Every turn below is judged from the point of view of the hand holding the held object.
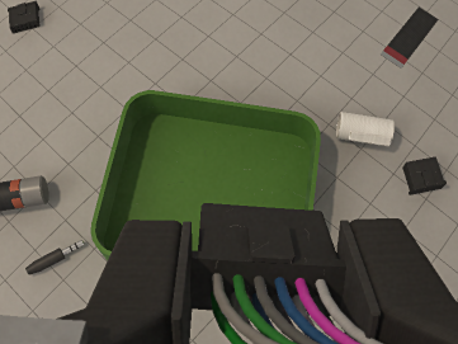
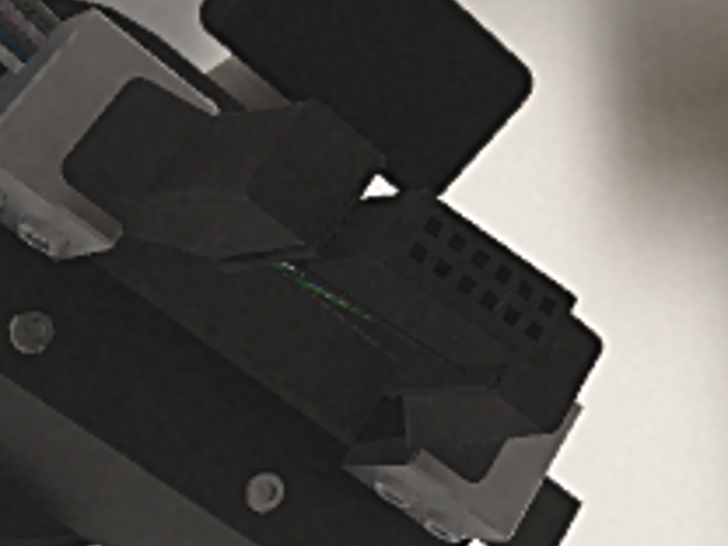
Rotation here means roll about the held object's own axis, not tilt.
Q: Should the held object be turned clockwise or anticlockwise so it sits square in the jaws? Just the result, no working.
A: Anticlockwise
